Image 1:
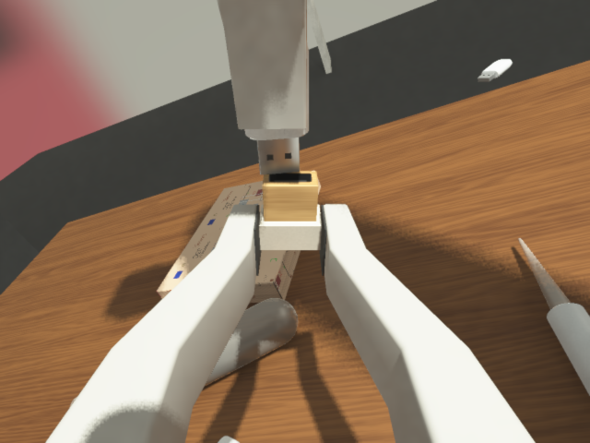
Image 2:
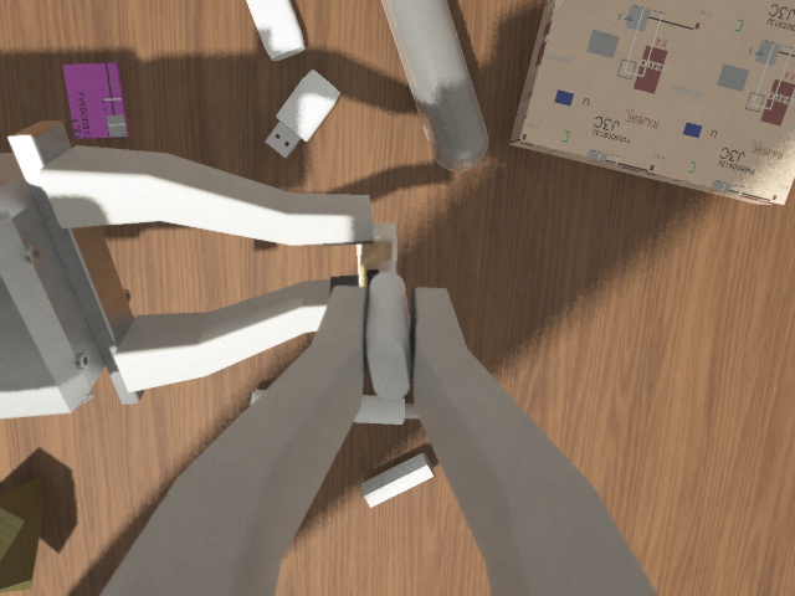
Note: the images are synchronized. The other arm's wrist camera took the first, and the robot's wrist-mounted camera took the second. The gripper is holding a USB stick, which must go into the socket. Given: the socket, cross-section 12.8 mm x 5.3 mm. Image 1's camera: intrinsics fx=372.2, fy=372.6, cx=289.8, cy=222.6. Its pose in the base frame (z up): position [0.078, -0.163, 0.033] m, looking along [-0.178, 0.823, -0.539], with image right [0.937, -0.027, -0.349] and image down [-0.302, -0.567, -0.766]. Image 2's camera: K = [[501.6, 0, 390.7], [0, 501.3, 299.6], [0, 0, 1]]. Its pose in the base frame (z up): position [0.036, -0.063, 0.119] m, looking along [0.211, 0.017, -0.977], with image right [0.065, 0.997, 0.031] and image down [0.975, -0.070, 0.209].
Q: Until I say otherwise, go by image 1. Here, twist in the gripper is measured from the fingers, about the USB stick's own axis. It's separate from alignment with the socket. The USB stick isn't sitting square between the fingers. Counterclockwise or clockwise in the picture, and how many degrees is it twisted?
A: Counterclockwise, 9°
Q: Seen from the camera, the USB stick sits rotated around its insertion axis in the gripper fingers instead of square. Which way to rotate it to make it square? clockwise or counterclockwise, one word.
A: clockwise
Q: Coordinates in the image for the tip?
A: (279, 170)
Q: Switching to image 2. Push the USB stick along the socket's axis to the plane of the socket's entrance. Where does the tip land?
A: (390, 279)
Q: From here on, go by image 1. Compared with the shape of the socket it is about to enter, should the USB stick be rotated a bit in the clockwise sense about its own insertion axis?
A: Yes
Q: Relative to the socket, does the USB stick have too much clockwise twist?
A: No.
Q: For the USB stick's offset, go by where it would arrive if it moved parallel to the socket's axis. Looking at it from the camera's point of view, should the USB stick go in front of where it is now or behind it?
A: front
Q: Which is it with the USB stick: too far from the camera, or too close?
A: Too far from the camera, 3.9 mm.
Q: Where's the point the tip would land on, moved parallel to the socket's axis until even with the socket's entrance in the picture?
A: (279, 171)
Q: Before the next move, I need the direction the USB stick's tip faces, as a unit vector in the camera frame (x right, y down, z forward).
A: [0.03, 0.79, 0.62]
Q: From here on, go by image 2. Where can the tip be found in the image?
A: (390, 279)
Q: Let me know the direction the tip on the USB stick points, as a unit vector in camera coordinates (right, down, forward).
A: [0.01, -0.51, 0.86]
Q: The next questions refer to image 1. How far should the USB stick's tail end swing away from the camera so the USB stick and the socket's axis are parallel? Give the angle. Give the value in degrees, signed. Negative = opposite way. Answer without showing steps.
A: 1
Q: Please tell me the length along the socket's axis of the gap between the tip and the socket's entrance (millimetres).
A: 0.4
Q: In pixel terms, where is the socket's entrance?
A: (290, 177)
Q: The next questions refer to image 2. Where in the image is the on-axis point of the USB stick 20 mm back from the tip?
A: (389, 319)
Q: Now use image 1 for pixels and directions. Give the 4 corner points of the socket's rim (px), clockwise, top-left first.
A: (269, 173), (311, 173), (312, 182), (268, 182)
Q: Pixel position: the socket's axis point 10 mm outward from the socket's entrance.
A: (290, 146)
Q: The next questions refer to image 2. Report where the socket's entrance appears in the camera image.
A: (377, 289)
